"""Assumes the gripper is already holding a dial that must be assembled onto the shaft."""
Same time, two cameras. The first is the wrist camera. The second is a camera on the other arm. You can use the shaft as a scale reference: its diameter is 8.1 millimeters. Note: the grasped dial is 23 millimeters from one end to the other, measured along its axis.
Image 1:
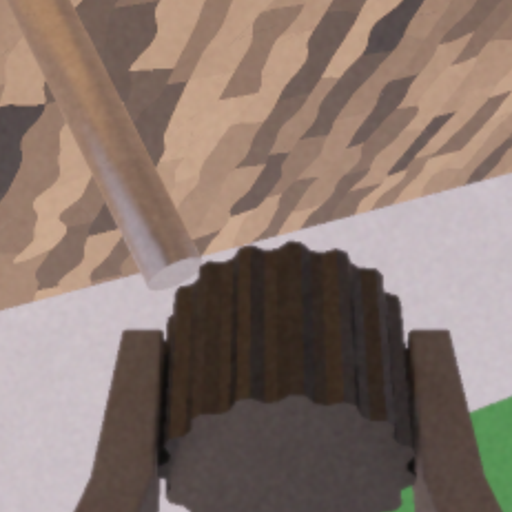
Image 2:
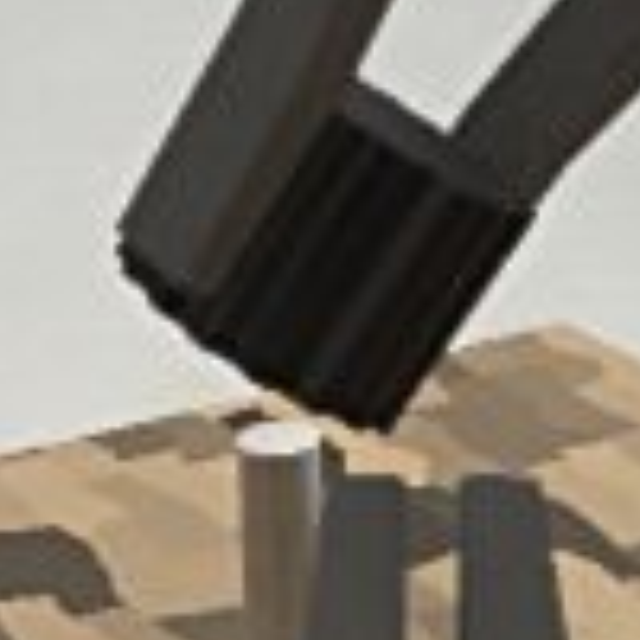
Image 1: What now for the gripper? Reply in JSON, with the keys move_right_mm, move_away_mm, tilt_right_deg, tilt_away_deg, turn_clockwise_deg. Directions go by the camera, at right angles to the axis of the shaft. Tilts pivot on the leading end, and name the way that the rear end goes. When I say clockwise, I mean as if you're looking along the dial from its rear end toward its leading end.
{"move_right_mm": -9.6, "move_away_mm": 4.1, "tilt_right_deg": 20, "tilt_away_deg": 29, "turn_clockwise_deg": 0}
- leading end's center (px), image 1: (285, 326)
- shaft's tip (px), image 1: (175, 274)
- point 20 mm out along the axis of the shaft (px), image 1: (241, 405)
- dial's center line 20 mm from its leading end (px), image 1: (286, 453)
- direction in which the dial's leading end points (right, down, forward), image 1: [0.00, -0.79, 0.62]
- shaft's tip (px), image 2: (277, 437)
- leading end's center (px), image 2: (256, 336)
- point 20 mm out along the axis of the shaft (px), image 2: (269, 240)
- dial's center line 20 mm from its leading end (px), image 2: (377, 153)
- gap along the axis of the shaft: 14.4 mm
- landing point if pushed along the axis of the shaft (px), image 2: (263, 482)
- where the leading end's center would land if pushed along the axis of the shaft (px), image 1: (236, 231)

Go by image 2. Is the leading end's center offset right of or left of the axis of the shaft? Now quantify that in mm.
left, 1.5 mm

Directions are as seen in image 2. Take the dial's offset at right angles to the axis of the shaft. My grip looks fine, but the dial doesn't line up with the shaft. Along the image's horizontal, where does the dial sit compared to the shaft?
To the left of it.
